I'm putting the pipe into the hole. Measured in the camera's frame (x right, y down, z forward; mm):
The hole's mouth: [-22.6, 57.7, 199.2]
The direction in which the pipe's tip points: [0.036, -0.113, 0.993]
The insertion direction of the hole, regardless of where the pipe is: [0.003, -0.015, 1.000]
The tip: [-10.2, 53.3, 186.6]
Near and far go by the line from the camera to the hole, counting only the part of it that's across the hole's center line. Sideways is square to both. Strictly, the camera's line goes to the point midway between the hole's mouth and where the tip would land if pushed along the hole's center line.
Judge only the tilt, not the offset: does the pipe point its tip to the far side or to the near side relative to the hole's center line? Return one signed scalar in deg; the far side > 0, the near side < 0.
-6
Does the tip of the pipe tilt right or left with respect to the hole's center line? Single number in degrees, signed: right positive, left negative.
0
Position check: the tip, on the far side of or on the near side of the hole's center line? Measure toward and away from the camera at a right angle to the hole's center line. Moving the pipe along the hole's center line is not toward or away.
near side
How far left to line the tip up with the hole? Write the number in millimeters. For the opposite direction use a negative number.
+10.6
